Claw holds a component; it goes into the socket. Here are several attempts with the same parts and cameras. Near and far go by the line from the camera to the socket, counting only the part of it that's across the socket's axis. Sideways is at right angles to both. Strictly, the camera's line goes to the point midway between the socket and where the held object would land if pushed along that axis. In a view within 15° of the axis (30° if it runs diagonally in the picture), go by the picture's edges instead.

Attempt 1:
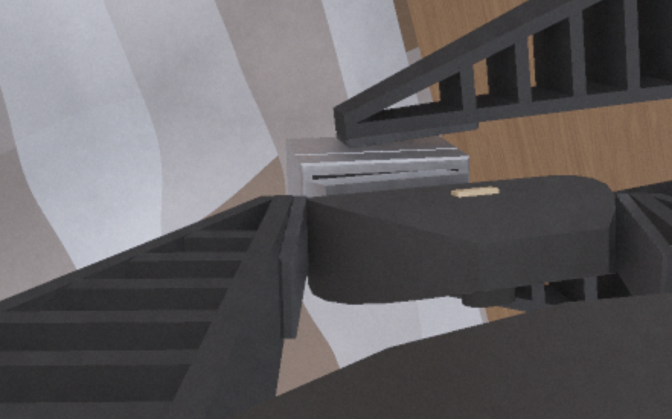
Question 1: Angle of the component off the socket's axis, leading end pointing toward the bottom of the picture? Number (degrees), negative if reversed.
6

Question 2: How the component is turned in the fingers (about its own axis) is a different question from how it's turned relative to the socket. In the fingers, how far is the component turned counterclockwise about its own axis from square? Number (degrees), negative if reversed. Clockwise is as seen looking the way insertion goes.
2

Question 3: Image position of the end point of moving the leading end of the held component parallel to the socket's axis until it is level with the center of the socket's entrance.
x=369, y=203

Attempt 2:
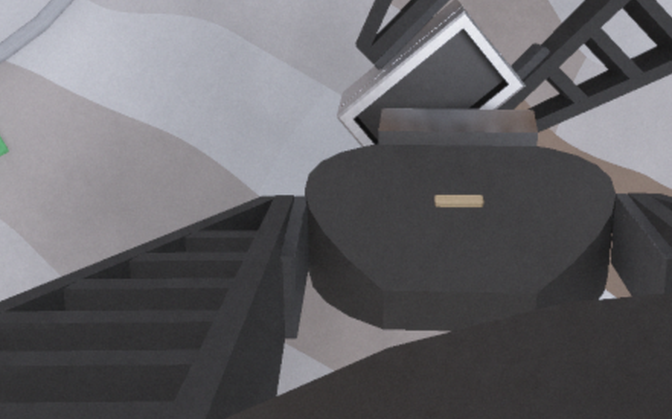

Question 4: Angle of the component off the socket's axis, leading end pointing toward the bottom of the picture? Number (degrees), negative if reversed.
-11

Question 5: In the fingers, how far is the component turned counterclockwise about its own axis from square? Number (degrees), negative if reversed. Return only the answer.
0

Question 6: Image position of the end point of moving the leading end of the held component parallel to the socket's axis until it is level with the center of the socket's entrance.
x=452, y=125

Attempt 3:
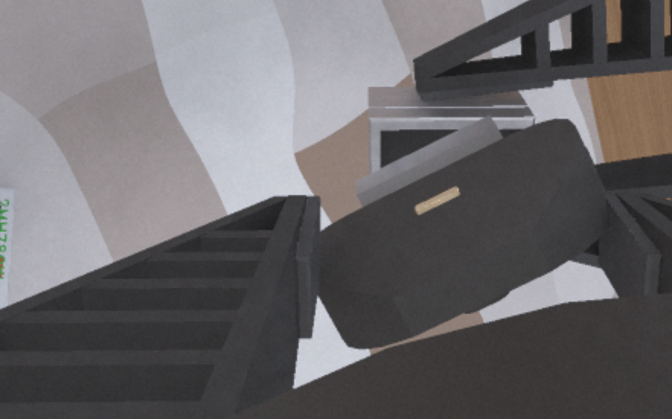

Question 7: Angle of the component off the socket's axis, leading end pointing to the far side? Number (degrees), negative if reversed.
3

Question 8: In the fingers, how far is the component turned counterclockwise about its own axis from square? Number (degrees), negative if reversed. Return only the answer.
26

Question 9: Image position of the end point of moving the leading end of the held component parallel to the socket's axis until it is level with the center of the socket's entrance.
x=433, y=159

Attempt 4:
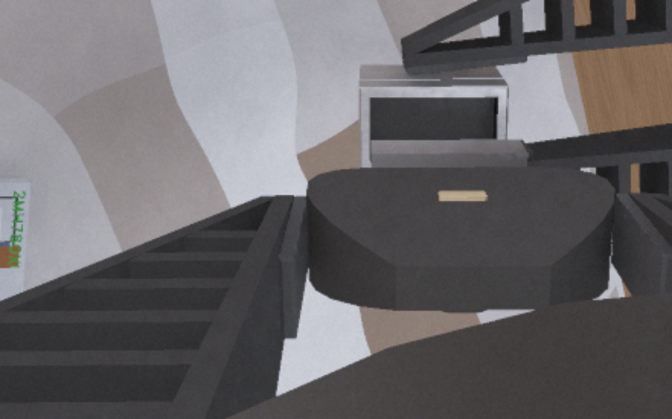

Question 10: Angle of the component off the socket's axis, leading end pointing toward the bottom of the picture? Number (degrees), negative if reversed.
0

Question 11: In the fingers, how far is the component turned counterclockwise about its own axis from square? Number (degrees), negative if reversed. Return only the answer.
0

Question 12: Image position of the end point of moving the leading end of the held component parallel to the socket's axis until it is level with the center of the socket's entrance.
x=433, y=129

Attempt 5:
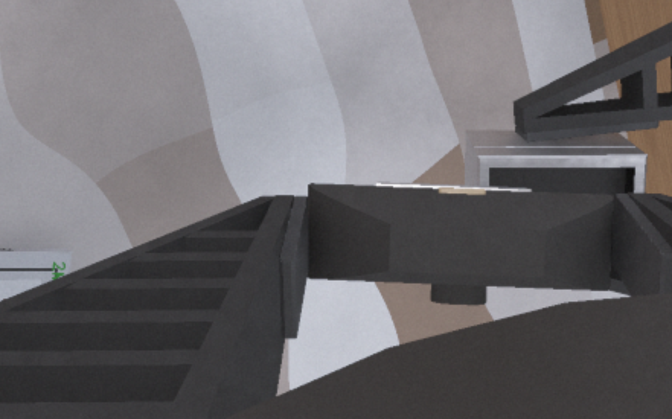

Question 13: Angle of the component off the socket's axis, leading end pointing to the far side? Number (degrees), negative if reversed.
10

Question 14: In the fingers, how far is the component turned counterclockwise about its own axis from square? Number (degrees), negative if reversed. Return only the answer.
-3

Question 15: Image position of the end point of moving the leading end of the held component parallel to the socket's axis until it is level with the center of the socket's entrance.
x=447, y=211

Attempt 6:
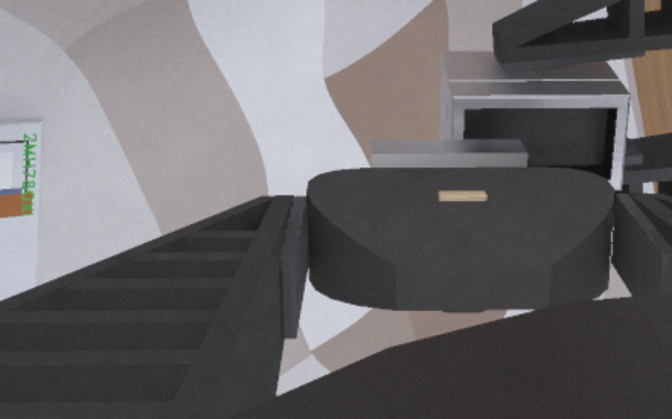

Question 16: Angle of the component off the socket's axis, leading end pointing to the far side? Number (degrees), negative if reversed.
7

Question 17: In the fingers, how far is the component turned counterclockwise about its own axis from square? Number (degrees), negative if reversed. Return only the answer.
0

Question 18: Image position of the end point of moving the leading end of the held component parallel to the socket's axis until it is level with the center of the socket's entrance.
x=444, y=171
